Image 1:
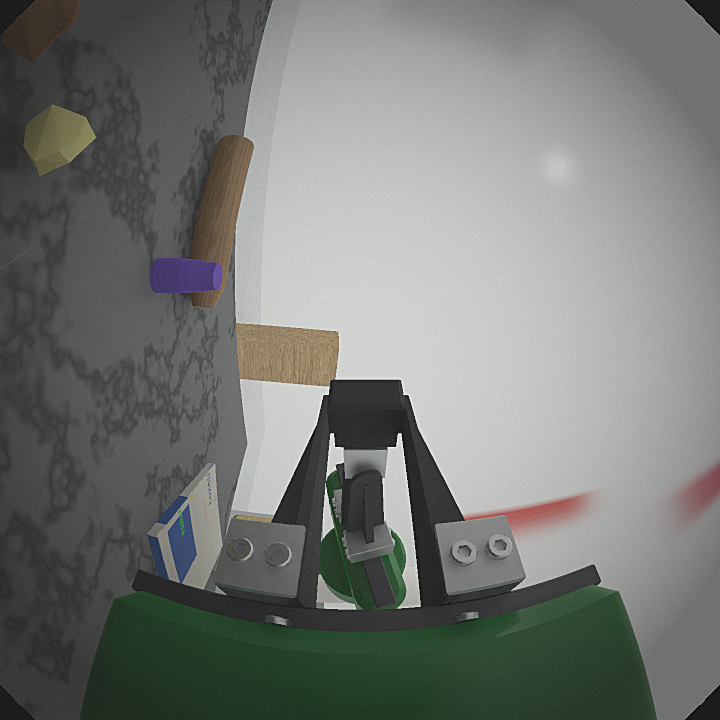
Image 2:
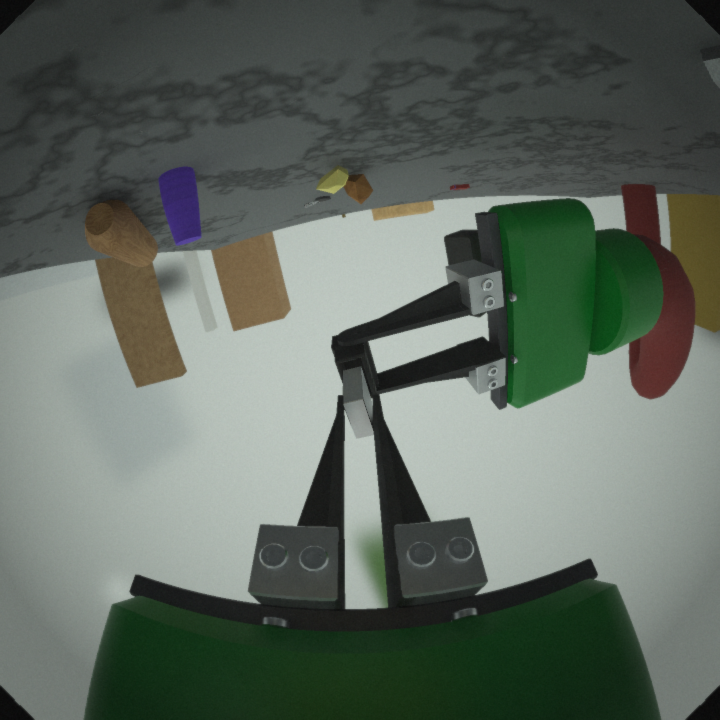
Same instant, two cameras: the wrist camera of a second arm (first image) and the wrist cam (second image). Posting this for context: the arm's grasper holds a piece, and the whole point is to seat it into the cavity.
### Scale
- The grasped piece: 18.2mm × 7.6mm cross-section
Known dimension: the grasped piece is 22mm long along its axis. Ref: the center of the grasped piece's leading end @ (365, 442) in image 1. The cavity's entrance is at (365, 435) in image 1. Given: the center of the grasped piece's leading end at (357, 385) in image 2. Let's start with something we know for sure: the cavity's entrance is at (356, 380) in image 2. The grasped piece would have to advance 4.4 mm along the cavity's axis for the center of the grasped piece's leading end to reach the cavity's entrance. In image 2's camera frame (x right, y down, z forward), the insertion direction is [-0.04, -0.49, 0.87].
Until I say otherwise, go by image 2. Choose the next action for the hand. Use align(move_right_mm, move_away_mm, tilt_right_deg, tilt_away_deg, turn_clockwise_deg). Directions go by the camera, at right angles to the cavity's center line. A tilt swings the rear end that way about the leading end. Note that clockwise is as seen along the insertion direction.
align(-0.4, 0.0, 0, 0, 0)
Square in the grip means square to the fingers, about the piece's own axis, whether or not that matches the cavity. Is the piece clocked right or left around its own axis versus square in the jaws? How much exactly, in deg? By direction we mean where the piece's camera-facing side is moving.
left, 15°
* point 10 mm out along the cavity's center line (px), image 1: (365, 450)
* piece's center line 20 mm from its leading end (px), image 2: (359, 416)
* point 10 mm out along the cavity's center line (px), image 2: (357, 393)
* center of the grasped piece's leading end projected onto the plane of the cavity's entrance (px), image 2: (357, 380)
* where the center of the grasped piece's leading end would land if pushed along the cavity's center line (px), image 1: (365, 436)
